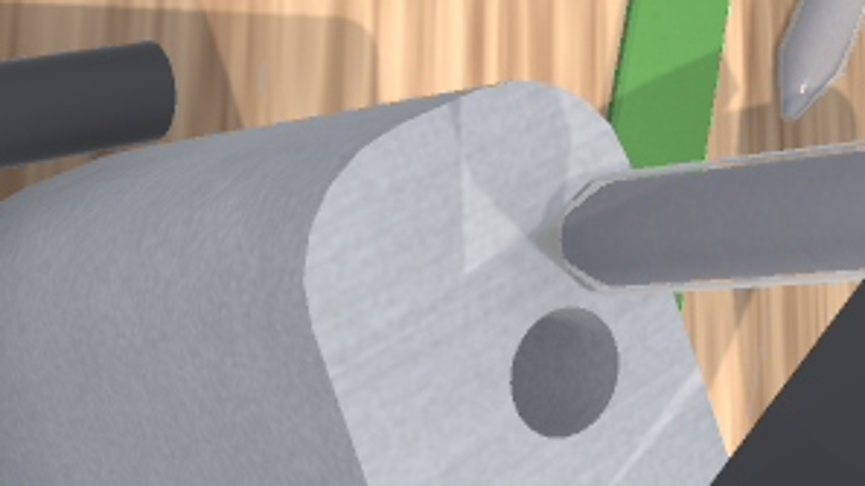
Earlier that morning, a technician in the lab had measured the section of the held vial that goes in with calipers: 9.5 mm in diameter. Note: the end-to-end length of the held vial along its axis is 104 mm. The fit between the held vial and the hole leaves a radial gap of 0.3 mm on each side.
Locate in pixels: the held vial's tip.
[549, 239]
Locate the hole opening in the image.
[566, 371]
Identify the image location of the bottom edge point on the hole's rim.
[563, 437]
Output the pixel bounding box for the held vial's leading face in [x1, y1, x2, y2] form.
[536, 224, 561, 254]
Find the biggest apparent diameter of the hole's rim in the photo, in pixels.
133
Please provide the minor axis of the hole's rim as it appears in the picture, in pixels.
105
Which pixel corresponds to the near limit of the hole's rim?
[510, 377]
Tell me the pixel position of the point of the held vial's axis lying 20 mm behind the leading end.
[708, 224]
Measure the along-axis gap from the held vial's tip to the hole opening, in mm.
0.1
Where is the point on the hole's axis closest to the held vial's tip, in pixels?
[567, 371]
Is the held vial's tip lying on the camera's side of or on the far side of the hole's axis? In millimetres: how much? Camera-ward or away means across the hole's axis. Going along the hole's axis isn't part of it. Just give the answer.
2.3 mm to the camera's side
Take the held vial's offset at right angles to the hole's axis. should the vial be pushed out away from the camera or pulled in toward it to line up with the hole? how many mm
pushed out away from the camera, 2.3 mm
